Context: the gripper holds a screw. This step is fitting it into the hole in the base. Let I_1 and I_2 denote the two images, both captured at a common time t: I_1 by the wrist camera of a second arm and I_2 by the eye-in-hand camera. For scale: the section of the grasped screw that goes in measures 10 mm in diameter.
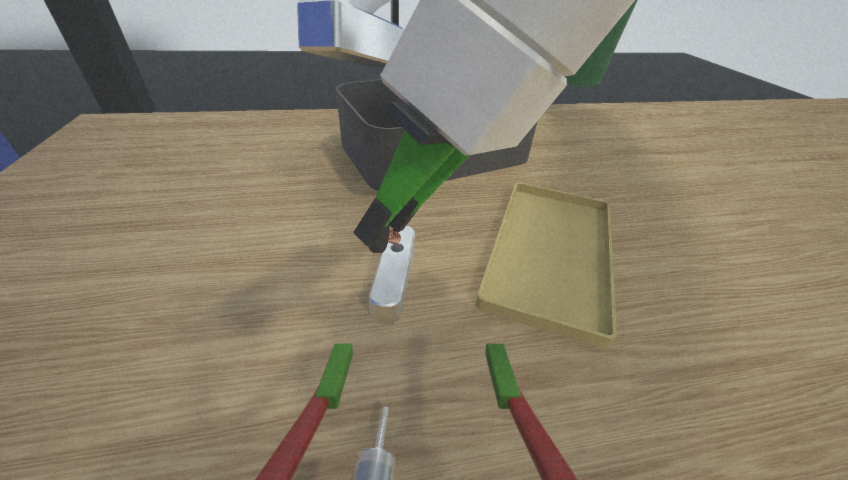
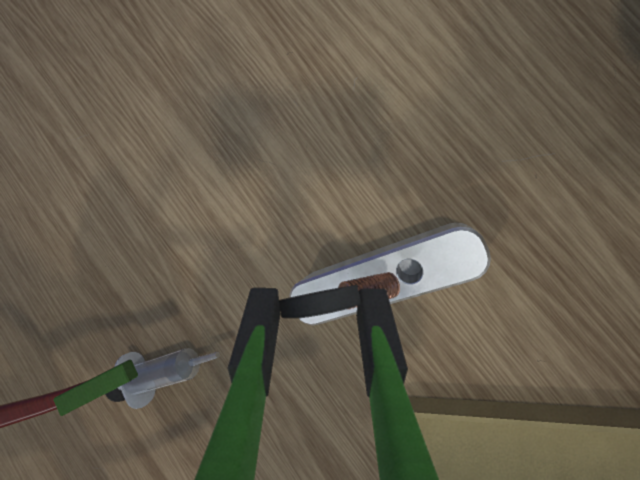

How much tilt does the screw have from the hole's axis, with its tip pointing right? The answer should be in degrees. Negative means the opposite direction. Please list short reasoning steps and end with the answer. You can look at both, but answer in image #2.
Tip at (391, 284)
30 mm back along its center line: (321, 300)
If it were straight, that would be at (381, 314)
The difference has a component of 65.4 px left
At about 3.22 px/mm, that's 65.4 / 3.22 = 20.3 mm
Its rear end leans asin(20.3 / 30) = 43° that way, so its tip points right
So: 43

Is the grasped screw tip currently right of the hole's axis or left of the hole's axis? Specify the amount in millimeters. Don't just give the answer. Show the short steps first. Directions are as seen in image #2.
Tip at (391, 284), hole at (409, 271)
Gap along the axis ≈ 14.5 mm
Pushed straight in, it lands at (394, 275)
Its miss has a component of 14.4 px left
Scale that way ≈ 2.48 px/mm
Offset = 14.4 / 2.48 = 5.8 mm
So: left, 5.8 mm

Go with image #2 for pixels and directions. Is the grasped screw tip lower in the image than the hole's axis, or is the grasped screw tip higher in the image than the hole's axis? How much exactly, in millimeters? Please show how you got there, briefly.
Tip at (391, 284), hole at (409, 271)
Gap along the axis ≈ 14.5 mm
Pushed straight in, it lands at (394, 275)
Its miss has a component of 4.6 px down in the image
Scale that way ≈ 2.33 px/mm
Offset = 4.6 / 2.33 = 2.0 mm
So: lower, 2.0 mm
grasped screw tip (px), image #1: (395, 238)
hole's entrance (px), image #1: (397, 247)
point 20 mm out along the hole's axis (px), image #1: (397, 227)
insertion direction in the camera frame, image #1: [-0.04, 0.77, 0.64]
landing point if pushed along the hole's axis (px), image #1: (395, 252)

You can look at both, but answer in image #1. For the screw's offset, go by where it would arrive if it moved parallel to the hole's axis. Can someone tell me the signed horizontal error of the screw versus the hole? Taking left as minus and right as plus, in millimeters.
-1.5 mm

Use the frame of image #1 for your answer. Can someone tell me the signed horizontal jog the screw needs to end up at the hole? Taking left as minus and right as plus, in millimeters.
+1.5 mm

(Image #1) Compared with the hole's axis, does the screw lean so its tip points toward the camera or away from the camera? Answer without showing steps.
away

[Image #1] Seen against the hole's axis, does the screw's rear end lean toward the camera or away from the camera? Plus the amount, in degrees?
toward, 39°
